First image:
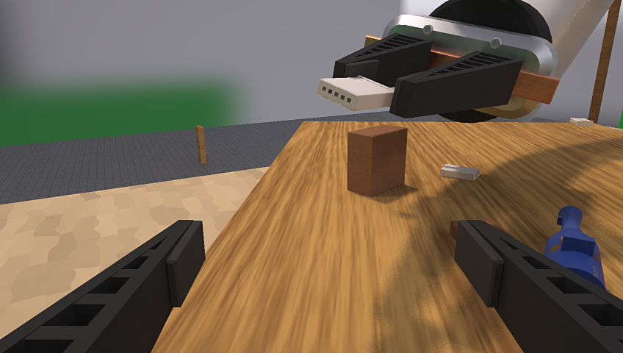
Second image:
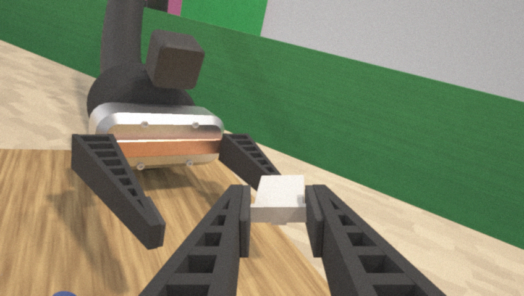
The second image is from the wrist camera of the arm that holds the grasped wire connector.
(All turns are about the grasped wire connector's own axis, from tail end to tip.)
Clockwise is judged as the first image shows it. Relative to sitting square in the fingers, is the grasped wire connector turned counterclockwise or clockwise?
Clockwise
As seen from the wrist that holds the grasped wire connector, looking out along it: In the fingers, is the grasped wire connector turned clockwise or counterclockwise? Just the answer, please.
Counterclockwise
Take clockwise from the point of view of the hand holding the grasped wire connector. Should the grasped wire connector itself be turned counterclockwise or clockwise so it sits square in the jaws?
Clockwise
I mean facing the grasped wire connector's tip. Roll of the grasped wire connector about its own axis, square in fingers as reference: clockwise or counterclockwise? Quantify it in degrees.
Clockwise, 4°
